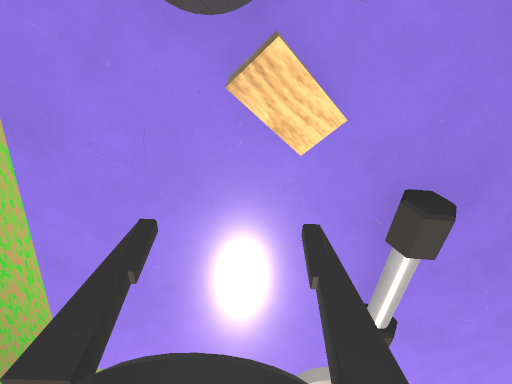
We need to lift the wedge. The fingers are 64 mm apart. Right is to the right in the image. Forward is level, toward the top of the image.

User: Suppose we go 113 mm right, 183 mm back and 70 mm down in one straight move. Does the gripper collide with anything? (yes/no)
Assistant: no
